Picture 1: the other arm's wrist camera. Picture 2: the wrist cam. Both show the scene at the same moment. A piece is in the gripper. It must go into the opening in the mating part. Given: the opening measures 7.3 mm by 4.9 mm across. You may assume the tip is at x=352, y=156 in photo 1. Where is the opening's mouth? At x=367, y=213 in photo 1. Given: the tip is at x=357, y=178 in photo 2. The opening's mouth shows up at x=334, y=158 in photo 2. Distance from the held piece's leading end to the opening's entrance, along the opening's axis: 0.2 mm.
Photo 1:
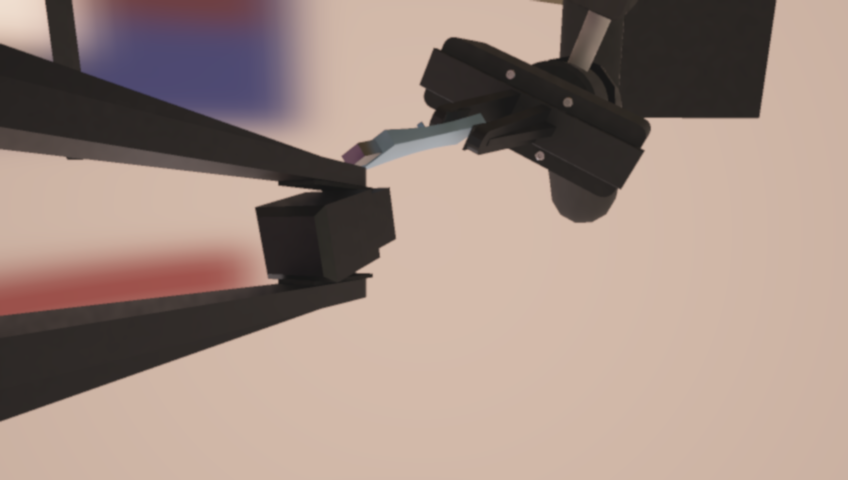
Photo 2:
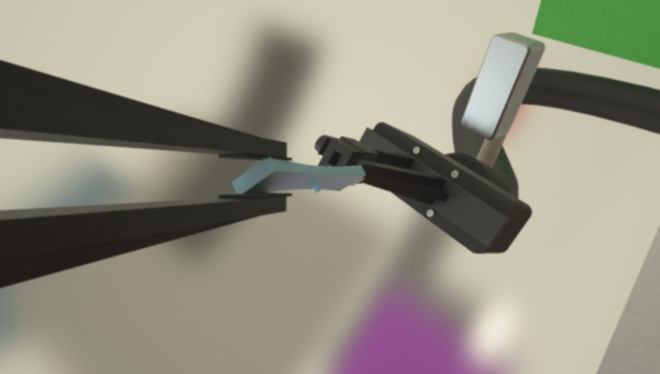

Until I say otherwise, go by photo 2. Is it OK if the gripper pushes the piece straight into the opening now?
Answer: No. Roll the piece 28° counterclockwise, as seen from its rear end. Shift the piece 9.0 mm toward the top of the picture and 12.5 mm to the far side. Then push it straight in.
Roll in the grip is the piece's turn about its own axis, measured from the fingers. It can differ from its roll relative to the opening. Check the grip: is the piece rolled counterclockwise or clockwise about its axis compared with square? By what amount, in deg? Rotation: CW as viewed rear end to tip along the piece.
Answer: counterclockwise, 31°
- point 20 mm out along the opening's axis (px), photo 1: x=402, y=198
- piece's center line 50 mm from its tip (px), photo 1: x=433, y=137
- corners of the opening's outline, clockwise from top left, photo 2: x=334, y=149, x=342, y=154, x=335, y=167, x=327, y=162
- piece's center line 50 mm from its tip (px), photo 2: x=306, y=177
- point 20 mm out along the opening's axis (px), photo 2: x=315, y=156
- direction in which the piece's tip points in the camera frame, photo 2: [0.44, 0.00, 0.90]
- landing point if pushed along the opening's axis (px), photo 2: x=357, y=178
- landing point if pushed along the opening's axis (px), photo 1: x=352, y=156
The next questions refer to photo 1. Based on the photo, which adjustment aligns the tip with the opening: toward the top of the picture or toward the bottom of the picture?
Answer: down
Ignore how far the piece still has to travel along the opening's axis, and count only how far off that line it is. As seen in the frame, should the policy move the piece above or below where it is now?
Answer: Below
